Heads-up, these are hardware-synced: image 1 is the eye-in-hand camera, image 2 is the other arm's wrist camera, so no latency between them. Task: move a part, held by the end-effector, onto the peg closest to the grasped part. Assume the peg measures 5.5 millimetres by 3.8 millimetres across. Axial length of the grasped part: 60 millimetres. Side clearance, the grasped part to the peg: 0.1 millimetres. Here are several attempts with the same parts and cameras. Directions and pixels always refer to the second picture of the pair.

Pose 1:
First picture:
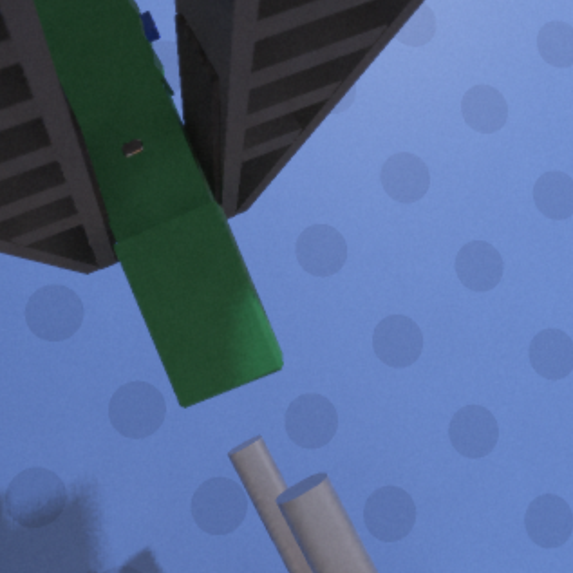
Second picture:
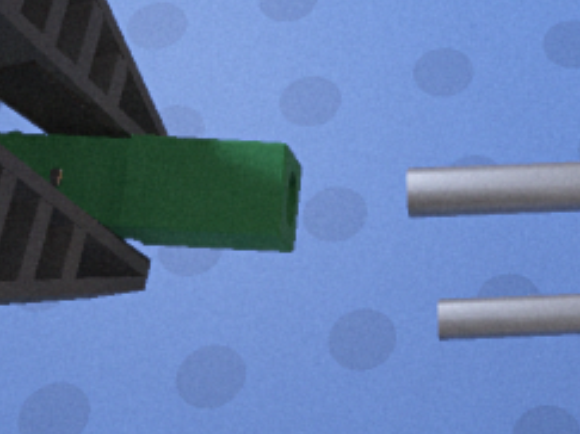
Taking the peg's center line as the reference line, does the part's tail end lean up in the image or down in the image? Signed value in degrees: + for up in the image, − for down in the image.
5.3

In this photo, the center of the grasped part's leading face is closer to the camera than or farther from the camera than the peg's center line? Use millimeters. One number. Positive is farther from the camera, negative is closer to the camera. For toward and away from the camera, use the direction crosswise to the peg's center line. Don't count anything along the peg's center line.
-1.7

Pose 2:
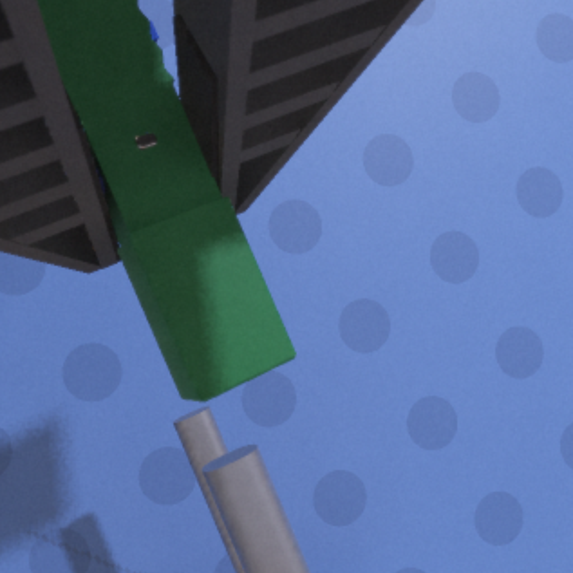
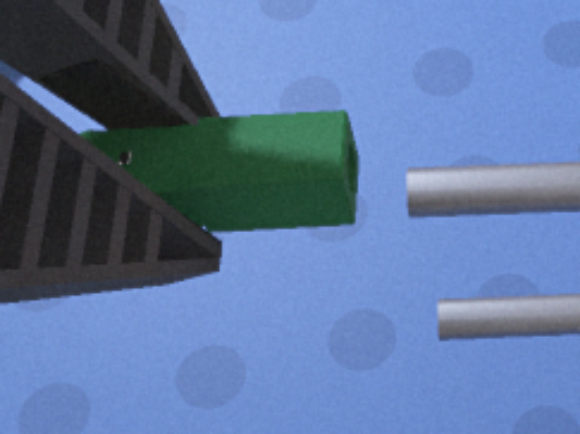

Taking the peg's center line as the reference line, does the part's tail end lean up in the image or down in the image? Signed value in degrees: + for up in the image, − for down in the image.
-1.0

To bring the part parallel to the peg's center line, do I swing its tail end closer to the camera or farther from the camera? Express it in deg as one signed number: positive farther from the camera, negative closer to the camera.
-0.3

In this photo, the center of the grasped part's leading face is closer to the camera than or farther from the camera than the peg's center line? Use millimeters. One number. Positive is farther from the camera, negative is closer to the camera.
2.0

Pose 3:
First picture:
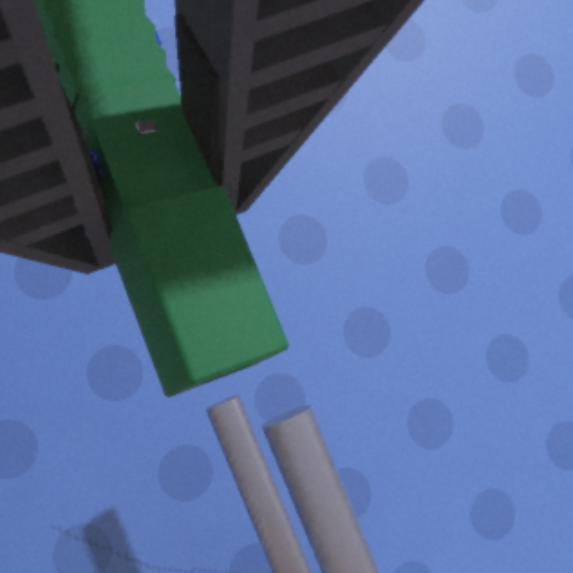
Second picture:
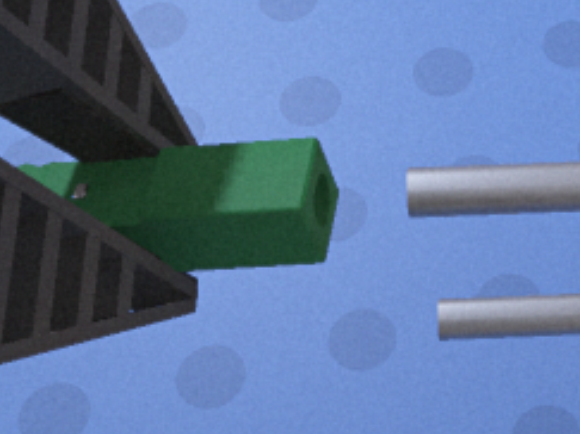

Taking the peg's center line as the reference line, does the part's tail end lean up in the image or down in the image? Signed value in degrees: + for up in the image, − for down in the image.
-1.5

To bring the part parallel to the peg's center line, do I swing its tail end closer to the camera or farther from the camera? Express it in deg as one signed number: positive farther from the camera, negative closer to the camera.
-7.1

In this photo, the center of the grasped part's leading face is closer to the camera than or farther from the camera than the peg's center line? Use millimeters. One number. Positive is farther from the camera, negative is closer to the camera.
-10.1

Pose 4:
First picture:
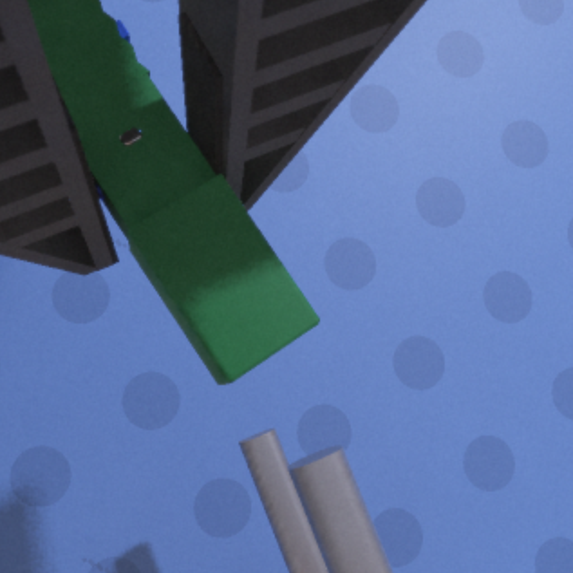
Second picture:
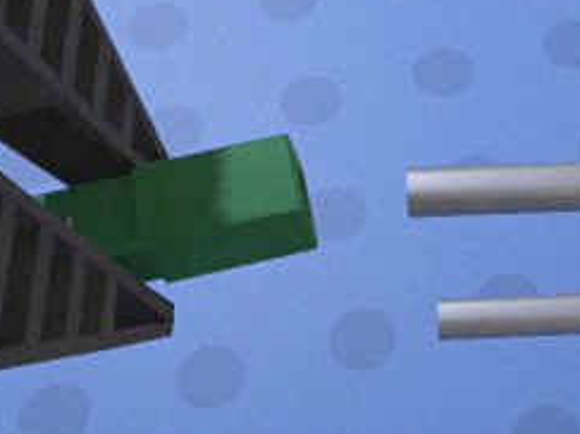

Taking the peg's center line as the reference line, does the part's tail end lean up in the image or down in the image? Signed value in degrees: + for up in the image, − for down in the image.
-10.8

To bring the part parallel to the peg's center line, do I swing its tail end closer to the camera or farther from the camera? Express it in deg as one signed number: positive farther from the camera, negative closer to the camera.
5.6

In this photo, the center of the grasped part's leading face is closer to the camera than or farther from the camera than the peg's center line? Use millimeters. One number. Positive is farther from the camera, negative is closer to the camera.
-3.0

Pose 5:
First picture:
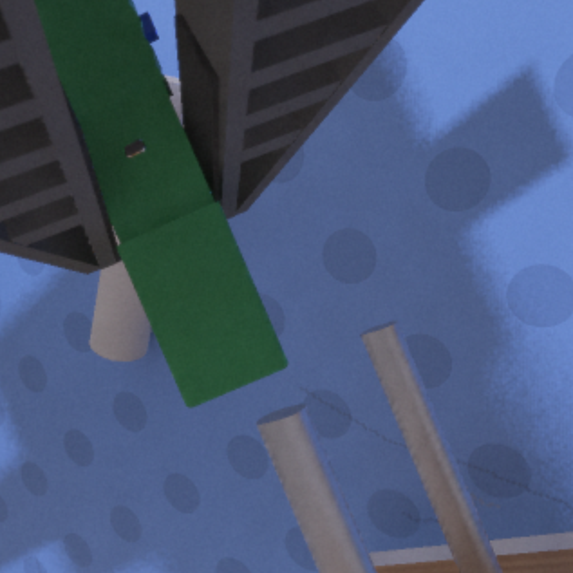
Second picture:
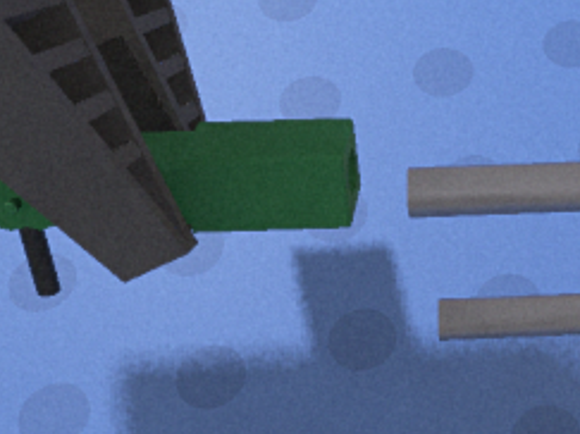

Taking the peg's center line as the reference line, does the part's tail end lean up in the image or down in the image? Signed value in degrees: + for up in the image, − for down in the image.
0.3

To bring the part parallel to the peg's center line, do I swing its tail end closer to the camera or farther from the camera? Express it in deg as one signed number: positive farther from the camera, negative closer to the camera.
0.6

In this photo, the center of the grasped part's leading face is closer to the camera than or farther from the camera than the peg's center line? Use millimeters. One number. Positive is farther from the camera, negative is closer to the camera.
-3.6

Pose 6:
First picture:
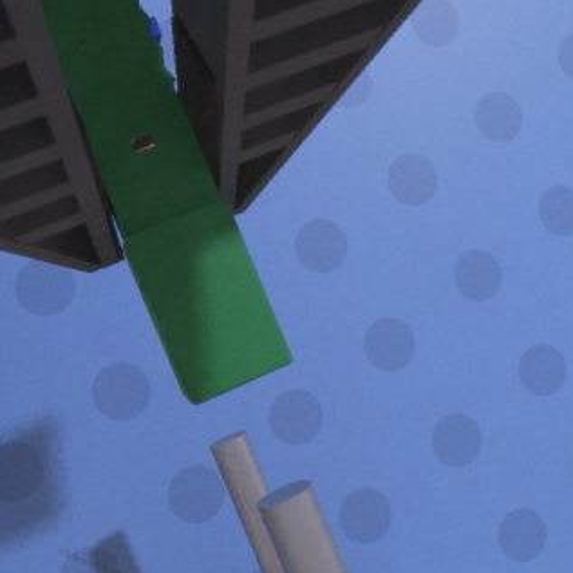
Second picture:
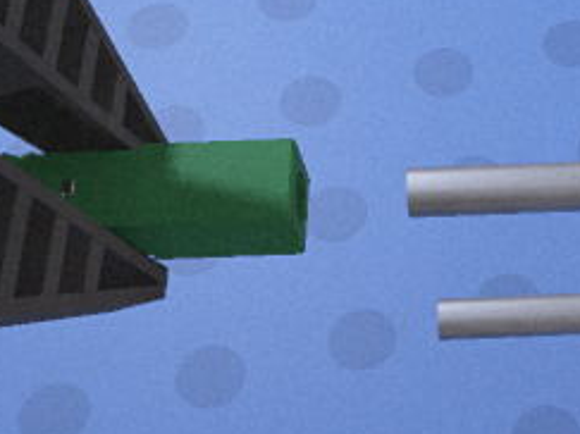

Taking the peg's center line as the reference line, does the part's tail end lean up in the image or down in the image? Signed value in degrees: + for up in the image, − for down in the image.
0.0

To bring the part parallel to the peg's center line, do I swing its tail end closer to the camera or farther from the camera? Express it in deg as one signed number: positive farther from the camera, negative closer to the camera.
0.0

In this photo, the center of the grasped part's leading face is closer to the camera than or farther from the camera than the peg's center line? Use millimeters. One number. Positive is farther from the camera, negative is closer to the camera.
0.0
